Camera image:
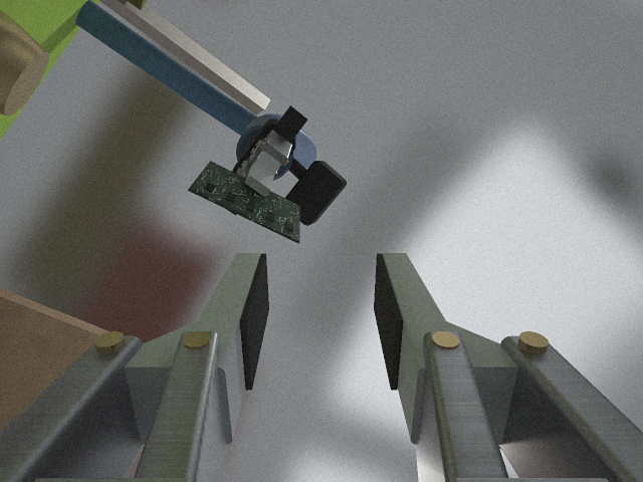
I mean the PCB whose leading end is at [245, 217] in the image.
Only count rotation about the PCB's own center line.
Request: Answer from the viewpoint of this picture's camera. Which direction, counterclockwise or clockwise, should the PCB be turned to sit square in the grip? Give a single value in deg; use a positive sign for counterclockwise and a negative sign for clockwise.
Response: -9
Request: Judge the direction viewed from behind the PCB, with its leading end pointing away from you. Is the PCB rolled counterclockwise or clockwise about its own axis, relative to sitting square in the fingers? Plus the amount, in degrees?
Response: 9° clockwise
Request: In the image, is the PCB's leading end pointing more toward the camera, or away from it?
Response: toward
